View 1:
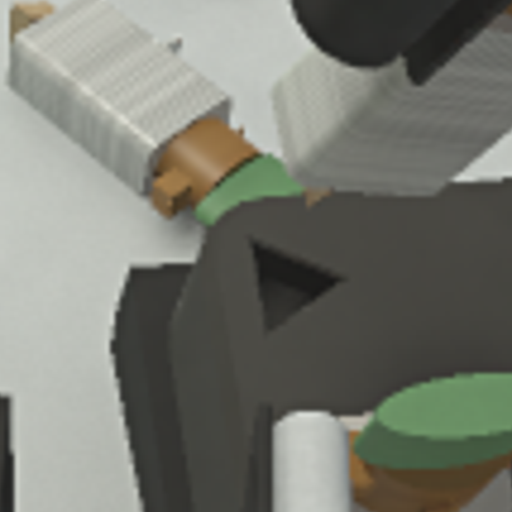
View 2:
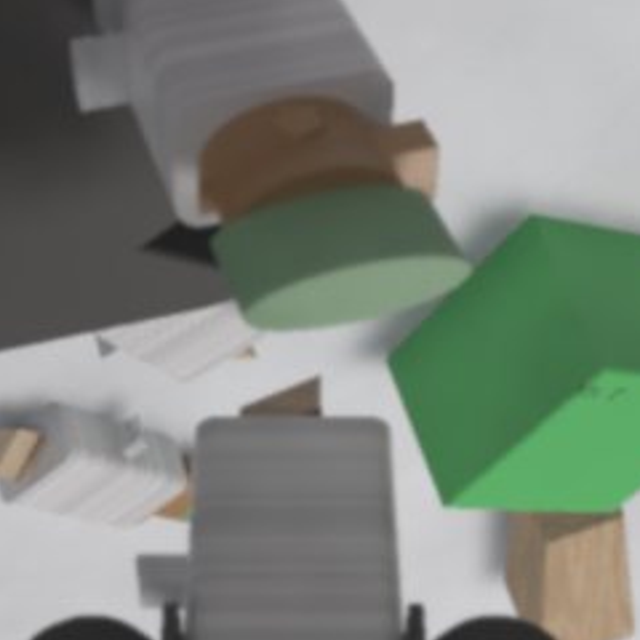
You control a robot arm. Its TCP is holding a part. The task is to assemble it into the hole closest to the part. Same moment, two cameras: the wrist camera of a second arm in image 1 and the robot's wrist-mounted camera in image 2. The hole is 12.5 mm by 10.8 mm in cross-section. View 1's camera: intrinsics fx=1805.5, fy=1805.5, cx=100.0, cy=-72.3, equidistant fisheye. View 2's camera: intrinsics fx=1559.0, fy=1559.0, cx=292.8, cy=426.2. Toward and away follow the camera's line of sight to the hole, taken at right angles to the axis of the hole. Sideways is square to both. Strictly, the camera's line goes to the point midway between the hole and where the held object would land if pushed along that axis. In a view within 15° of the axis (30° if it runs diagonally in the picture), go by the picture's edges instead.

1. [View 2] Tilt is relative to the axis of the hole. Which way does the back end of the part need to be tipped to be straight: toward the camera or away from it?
The back end needs to be tipped away from the camera.
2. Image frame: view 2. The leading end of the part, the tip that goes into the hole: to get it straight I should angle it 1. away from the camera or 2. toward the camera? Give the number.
2
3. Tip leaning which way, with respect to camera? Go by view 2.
Away from the camera.
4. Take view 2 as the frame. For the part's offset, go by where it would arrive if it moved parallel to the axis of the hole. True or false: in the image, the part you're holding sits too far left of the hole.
False
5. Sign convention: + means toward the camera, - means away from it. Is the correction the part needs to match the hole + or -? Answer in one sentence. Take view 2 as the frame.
The correction is +.
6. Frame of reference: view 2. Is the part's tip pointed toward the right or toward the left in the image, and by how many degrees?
Toward the right, 17°
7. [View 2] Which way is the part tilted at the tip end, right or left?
Right
